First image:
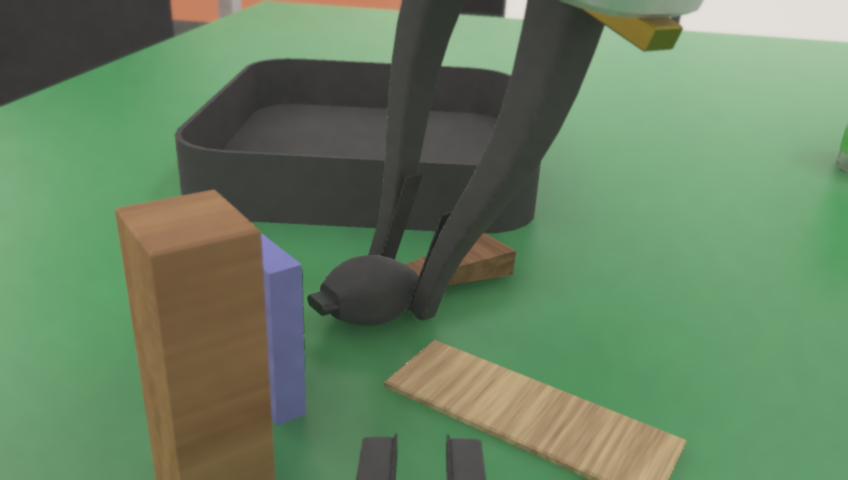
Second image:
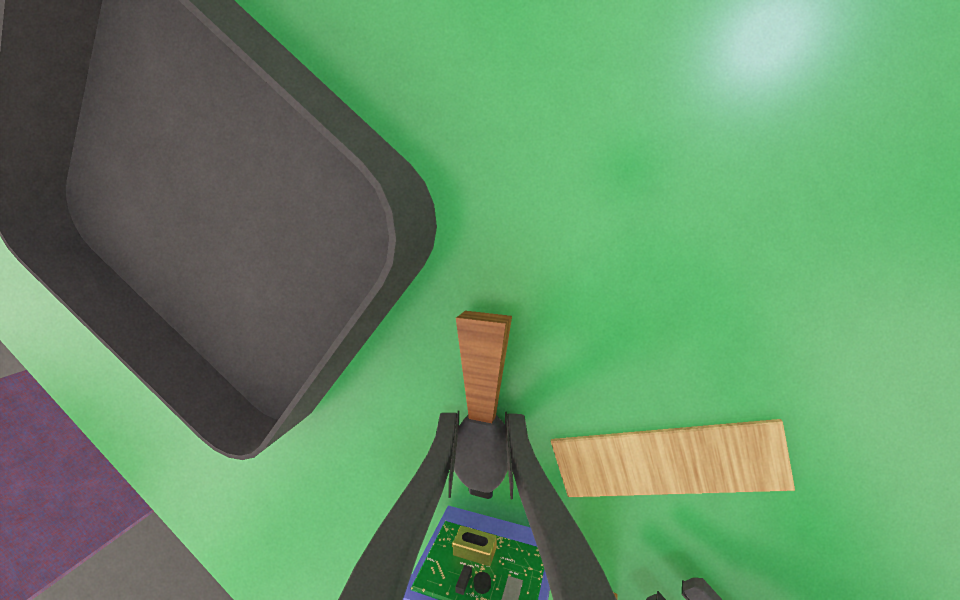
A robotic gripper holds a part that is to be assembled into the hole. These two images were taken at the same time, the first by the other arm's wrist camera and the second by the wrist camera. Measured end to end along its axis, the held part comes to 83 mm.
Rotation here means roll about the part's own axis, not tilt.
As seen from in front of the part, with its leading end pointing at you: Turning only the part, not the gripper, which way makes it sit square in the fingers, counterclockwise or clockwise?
clockwise
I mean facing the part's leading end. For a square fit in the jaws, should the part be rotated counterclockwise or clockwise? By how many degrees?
17.6° clockwise
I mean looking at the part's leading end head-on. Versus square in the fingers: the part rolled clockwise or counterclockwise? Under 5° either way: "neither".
counterclockwise
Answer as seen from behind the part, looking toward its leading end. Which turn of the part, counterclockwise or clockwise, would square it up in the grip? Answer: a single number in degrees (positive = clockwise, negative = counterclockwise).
-17.6
